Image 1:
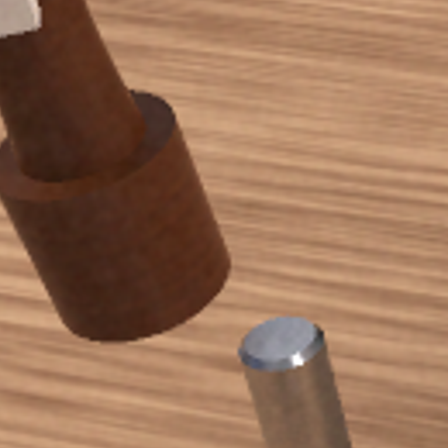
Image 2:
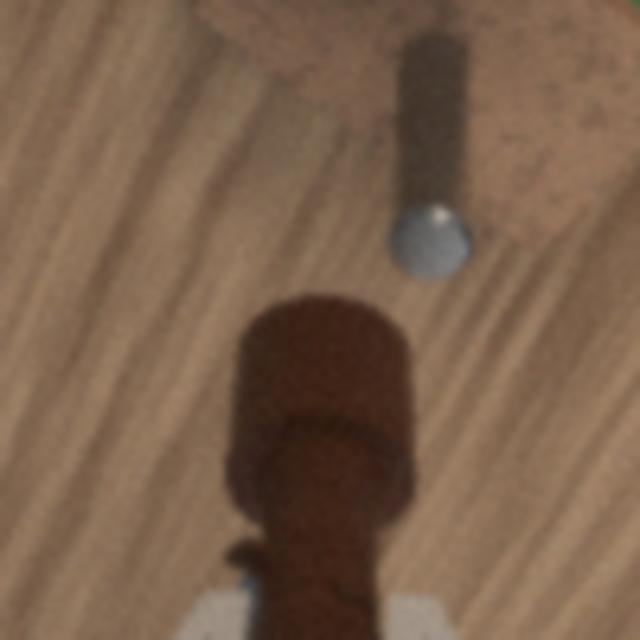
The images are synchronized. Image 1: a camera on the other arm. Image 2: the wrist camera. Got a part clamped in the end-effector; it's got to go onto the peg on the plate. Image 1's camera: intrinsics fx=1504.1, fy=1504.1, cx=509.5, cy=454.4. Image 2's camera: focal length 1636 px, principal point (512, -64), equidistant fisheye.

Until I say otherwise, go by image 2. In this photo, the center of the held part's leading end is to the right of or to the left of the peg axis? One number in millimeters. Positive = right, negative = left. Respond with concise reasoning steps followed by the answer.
Leading end at (324, 360), peg at (430, 249)
Gap along the axis ≈ 2.5 mm
Pushed straight on, it lands at (325, 347)
Its miss has a component of 97.2 px left
Scale that way ≈ 9.34 px/mm
Offset = 97.2 / 9.34 = 10.4 mm
Answer: -10.4
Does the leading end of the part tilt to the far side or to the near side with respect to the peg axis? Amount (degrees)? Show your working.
If it were straight, the part would be seen about 38° from end-on
It's seen about 42° from end-on
Its back end leans 42 - 38 = 4° to the far side, so its leading end points to the near side
Answer: 4° to the near side
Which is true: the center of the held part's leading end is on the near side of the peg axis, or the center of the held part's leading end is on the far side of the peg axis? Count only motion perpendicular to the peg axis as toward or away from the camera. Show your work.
Image 2: leading end at (324, 360), peg at (430, 249)
Image 1: leading end at (145, 285), peg at (279, 337)
Let g be the gap along the axis, d the offset away from image 2's camera, and s the offset to the right in image 2
s ≈ -10.4 mm
In image 2 it looks 12.5 mm out along the axis: 0.55 g + 0.83 d + 0.05 s = 12.5
In image 1 it looks 9.0 mm out along the axis: 0.82 g + 0.08 d - 0.57 s = 9.0
Solving: g = 2.4 mm, d = 14.1 mm
Answer: far side
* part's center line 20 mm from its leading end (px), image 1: (75, 129)
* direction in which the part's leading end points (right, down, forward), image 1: [0.18, 0.70, 0.69]
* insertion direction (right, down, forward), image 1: [0.12, 0.75, 0.66]
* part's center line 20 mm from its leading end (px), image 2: (320, 493)
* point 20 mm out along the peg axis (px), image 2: (427, 364)
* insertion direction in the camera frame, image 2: [-0.03, -0.38, 0.92]
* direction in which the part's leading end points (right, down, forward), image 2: [-0.07, -0.45, 0.89]
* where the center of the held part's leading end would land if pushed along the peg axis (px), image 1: (151, 304)
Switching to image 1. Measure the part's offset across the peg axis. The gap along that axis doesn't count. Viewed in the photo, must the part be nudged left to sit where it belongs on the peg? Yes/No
No
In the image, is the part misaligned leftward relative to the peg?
Yes
